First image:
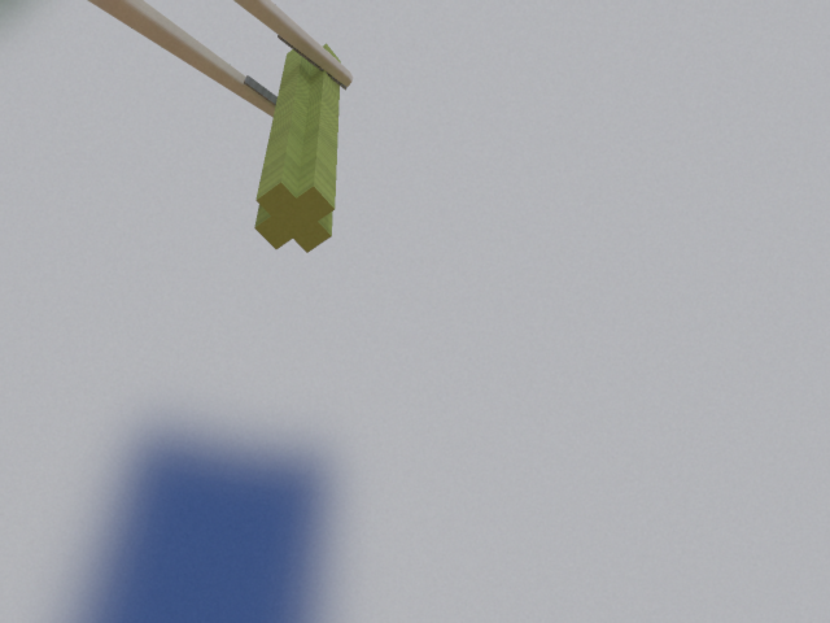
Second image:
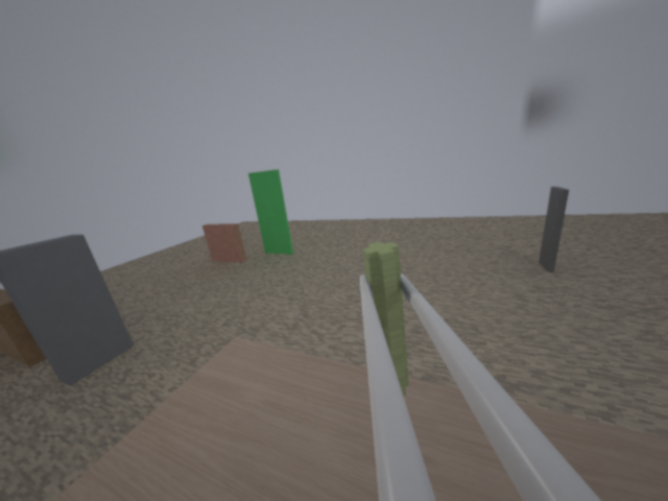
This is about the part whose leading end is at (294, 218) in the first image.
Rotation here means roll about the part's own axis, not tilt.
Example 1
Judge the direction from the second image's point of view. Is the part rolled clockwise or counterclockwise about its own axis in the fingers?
Counterclockwise

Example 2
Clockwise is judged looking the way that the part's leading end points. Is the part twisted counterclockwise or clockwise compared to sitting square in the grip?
Counterclockwise

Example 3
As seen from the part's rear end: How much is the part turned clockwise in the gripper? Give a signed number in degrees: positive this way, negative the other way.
-15
